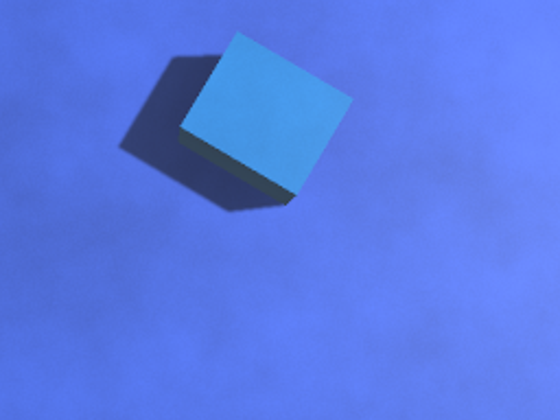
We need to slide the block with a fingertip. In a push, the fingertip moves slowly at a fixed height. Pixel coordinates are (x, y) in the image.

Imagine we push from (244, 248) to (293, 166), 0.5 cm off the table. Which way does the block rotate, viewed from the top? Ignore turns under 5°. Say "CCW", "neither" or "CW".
CCW

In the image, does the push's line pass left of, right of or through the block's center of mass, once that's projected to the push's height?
Right of it

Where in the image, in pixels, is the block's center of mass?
(262, 121)

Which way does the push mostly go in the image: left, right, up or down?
up
